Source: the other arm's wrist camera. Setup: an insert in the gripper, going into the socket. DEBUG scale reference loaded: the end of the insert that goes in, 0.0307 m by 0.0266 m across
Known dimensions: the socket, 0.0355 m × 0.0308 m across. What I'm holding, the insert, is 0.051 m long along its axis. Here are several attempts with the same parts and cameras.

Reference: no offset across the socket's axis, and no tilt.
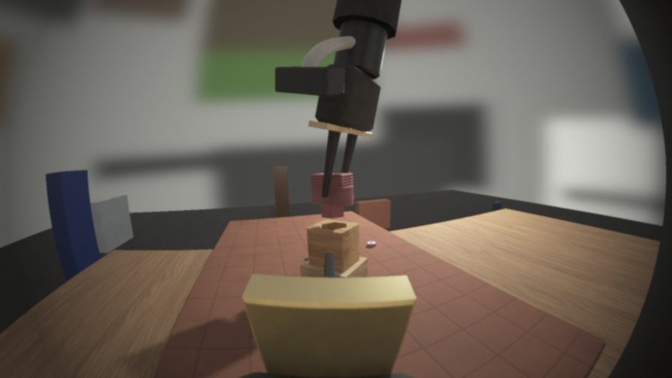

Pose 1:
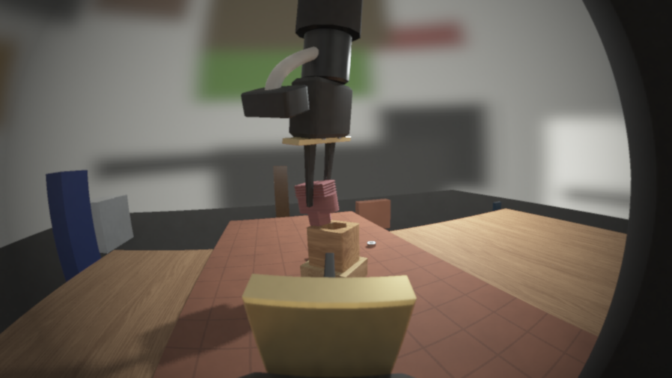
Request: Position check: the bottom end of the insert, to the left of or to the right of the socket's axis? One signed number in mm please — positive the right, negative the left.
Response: -15.1
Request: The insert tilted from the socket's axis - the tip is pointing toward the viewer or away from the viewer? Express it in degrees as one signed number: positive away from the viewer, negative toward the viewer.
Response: 2
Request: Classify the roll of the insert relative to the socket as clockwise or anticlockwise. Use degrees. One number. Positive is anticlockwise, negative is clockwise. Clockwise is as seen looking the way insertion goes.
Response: 0

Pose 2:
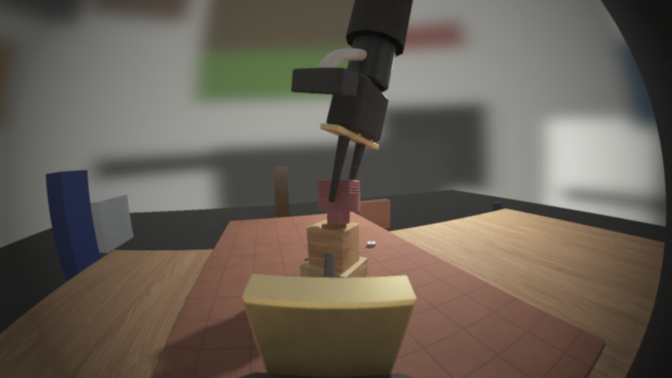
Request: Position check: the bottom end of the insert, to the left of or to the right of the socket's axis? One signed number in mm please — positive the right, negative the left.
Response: 6.2
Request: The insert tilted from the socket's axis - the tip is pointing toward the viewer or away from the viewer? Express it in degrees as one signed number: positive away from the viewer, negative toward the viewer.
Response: -8
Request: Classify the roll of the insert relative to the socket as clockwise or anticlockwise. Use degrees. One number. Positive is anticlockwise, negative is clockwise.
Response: 0

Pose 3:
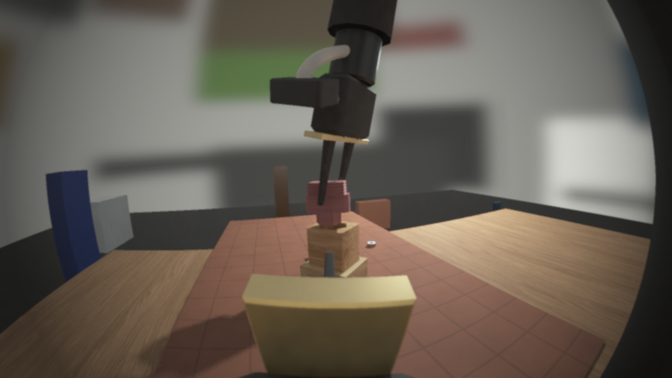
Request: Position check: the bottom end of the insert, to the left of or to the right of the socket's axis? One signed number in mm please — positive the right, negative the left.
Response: -5.1
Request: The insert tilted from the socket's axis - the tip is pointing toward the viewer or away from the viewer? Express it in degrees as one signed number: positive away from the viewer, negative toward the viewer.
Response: 0
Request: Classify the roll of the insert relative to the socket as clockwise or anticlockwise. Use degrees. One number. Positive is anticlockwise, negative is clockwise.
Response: 24

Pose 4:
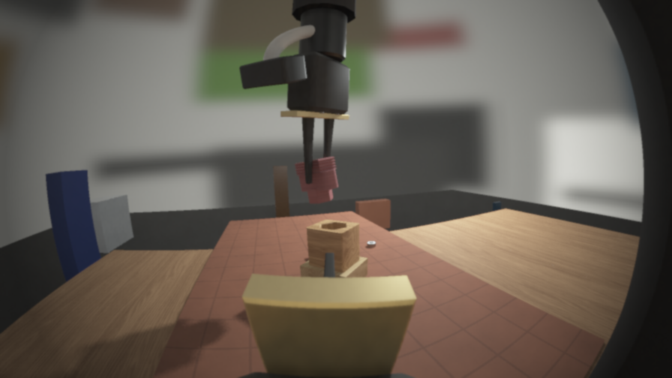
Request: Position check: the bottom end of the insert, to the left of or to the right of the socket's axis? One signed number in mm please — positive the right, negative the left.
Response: -13.0
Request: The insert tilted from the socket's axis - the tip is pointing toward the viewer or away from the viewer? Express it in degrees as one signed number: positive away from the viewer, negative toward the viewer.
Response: 1
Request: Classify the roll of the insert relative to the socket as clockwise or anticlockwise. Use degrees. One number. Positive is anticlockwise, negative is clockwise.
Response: -11

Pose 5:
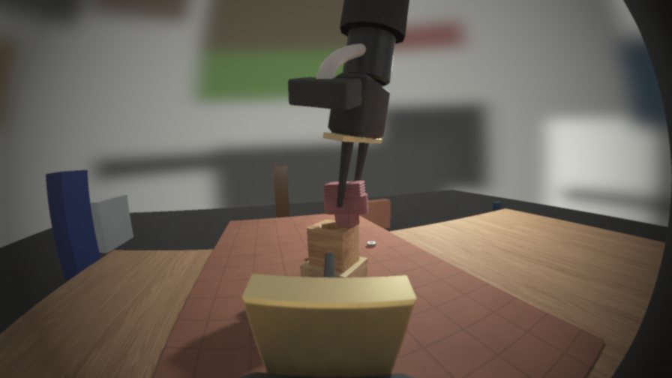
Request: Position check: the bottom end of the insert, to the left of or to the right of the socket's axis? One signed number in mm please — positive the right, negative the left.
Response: 17.1
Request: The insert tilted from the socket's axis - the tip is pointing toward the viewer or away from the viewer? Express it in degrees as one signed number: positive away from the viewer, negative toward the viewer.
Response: 1
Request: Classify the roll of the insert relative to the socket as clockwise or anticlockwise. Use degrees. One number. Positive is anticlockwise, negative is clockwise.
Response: 13

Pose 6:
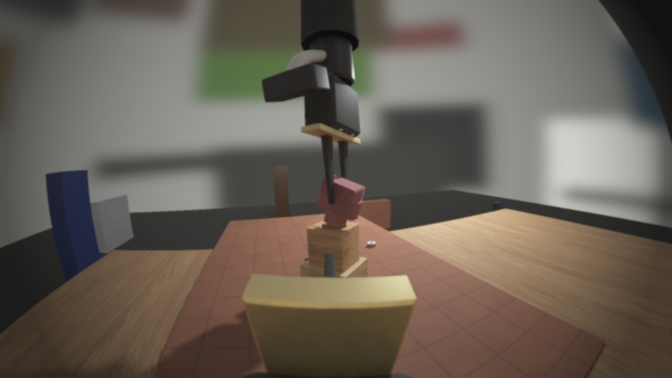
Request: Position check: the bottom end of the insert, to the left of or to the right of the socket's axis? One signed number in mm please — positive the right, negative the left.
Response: 1.9
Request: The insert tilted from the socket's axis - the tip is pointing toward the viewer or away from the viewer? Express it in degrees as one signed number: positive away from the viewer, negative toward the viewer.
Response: 13
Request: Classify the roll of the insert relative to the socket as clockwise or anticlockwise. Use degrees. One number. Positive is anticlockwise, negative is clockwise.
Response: -1

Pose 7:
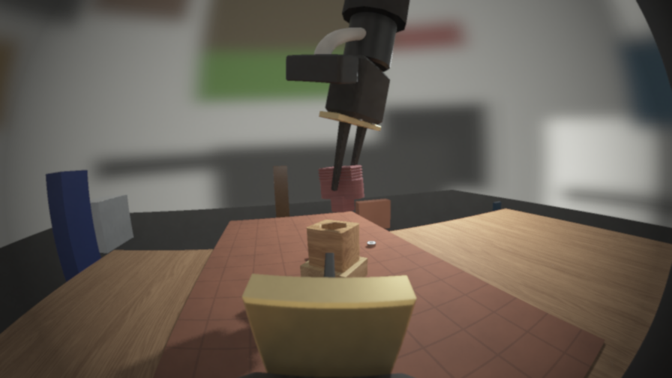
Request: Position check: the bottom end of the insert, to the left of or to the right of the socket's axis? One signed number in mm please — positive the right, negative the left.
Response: 12.7
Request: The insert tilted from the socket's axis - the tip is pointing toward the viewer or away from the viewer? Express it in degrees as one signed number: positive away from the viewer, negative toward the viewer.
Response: 0
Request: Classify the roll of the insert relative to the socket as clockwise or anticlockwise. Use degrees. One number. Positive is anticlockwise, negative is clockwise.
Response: -1
